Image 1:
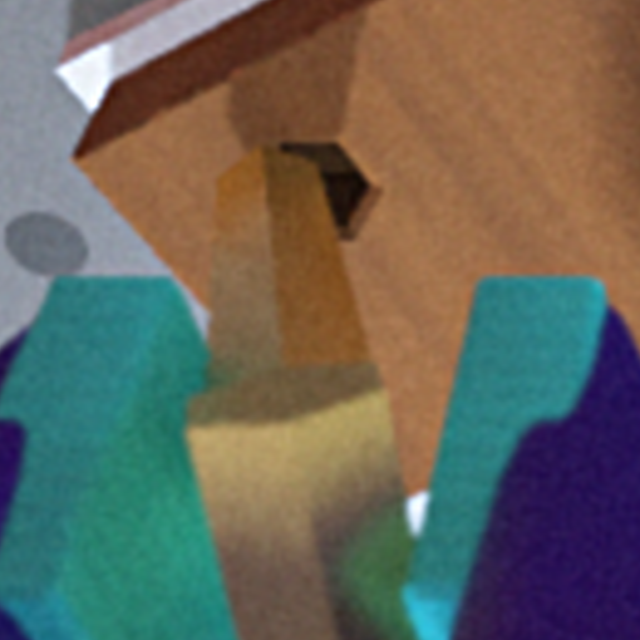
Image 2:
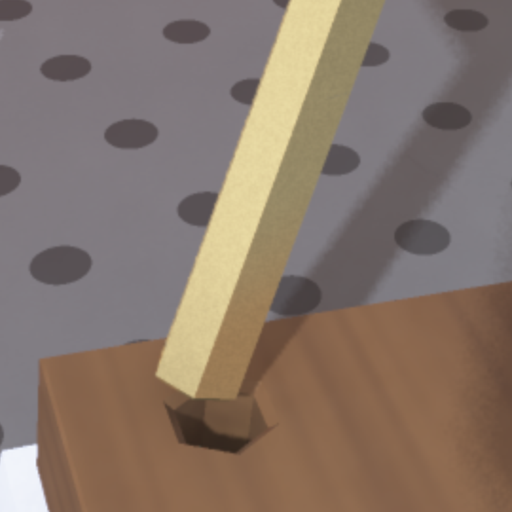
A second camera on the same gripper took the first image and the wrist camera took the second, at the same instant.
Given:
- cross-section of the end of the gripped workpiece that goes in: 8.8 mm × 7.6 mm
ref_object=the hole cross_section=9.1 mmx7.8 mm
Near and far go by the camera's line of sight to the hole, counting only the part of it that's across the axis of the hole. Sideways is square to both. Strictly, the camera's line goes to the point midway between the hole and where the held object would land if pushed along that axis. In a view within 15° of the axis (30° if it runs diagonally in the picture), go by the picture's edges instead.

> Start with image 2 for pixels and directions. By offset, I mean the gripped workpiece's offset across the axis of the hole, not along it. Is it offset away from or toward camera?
Away
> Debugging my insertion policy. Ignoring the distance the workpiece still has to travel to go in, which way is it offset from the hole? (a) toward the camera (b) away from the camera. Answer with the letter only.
b
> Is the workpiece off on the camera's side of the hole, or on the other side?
the other side
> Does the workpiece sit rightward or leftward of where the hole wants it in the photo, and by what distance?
Leftward, 2.7 mm
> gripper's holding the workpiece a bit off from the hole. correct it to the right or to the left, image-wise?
to the right
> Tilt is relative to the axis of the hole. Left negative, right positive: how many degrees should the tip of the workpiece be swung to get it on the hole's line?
13°
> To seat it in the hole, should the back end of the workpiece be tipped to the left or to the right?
left
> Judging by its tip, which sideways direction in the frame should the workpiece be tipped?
Right
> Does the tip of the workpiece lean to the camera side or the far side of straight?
It leans to the camera side, by 17°.
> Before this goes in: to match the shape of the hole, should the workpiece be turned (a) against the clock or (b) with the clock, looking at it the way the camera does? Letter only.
a
